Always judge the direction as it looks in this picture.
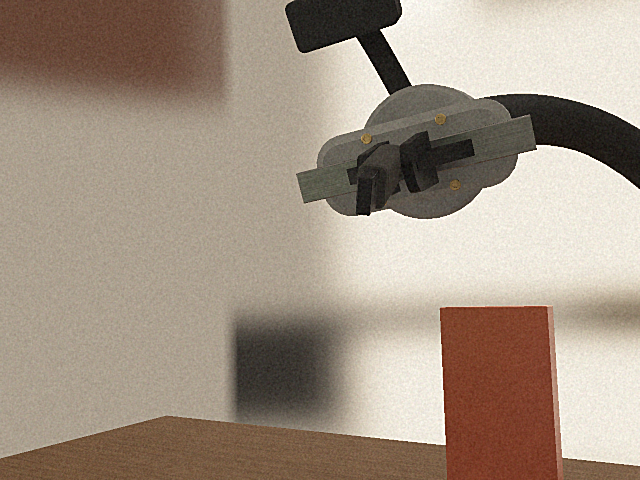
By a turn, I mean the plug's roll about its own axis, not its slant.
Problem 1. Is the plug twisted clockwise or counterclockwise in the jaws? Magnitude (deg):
clockwise, 20°
